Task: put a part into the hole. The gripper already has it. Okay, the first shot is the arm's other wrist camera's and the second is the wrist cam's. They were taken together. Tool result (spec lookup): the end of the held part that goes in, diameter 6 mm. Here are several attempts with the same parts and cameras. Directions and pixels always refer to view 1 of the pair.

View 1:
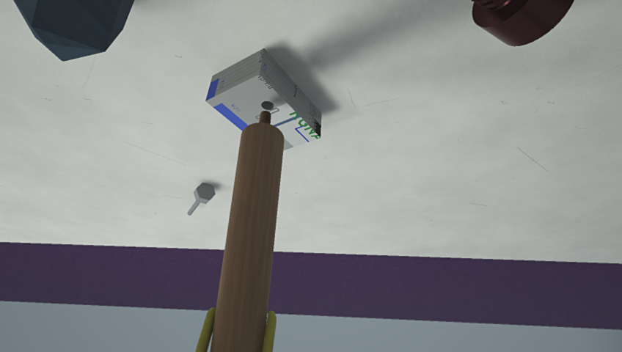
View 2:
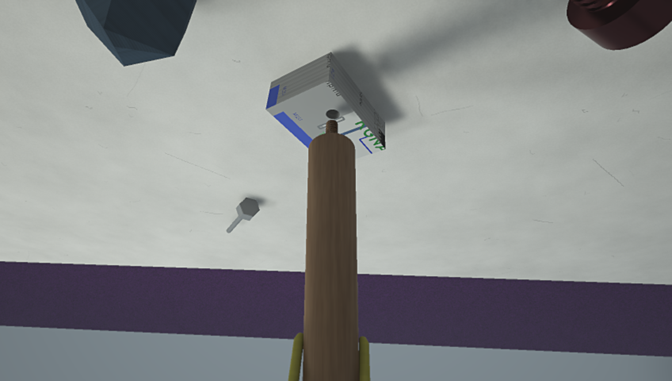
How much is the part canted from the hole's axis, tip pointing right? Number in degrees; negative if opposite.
-1
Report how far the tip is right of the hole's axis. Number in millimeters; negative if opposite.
-0.3

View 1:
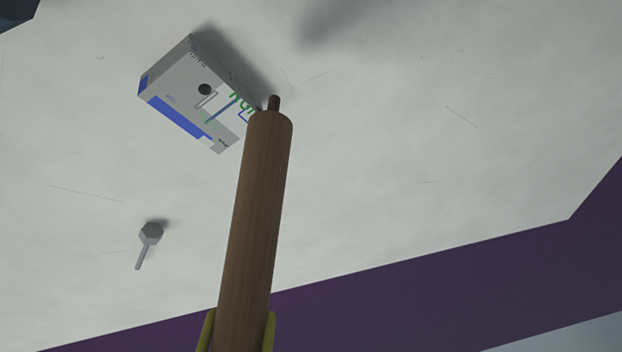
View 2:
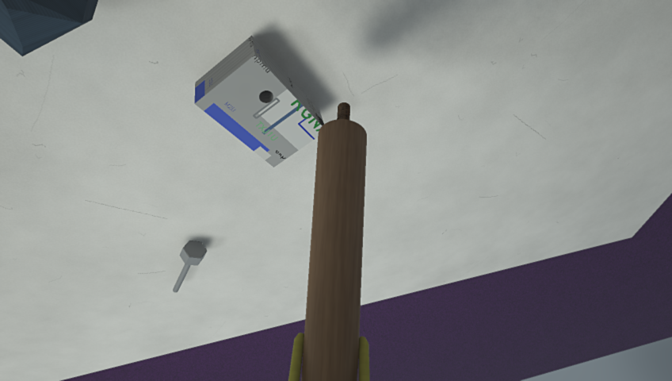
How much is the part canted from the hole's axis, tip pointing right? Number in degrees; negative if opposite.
16
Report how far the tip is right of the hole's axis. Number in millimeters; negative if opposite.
34.1

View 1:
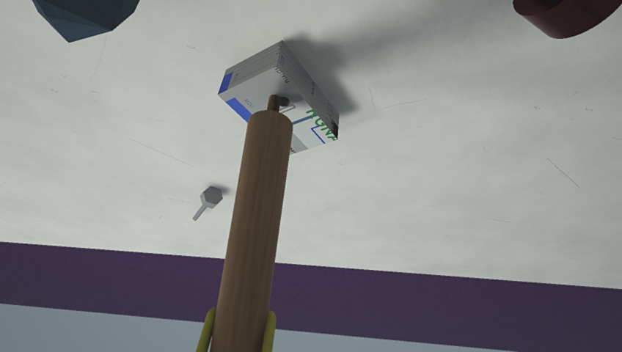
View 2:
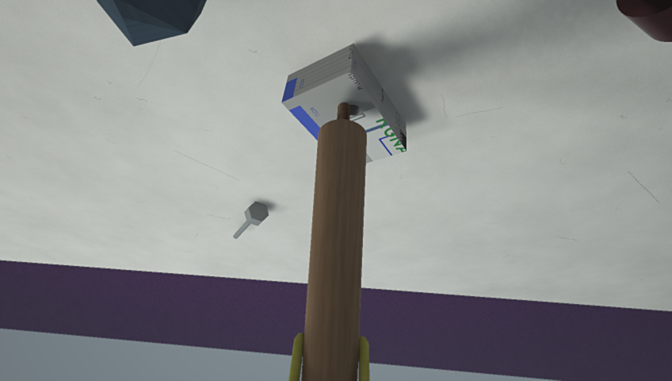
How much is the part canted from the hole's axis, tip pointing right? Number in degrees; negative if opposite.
-2
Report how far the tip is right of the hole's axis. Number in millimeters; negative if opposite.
-4.5

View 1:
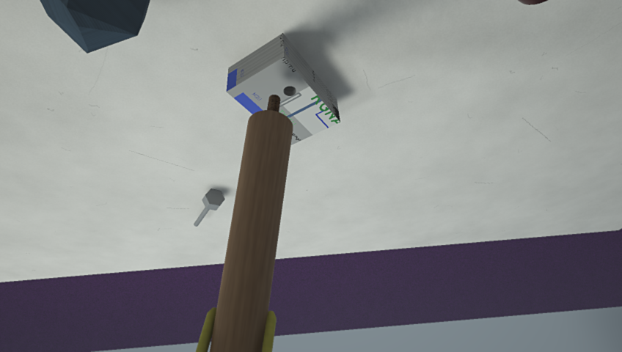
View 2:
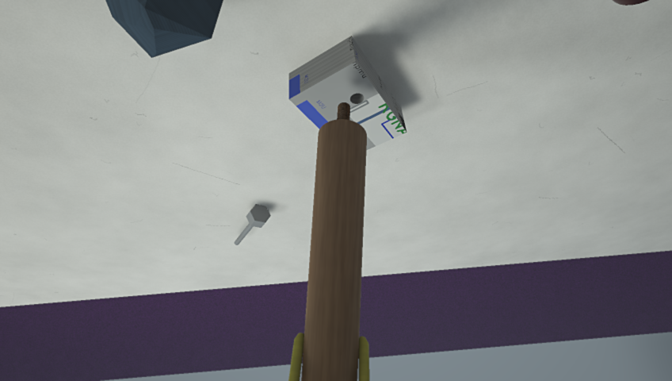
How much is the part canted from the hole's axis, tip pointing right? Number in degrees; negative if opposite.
7
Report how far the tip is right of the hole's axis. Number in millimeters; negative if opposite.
-7.9
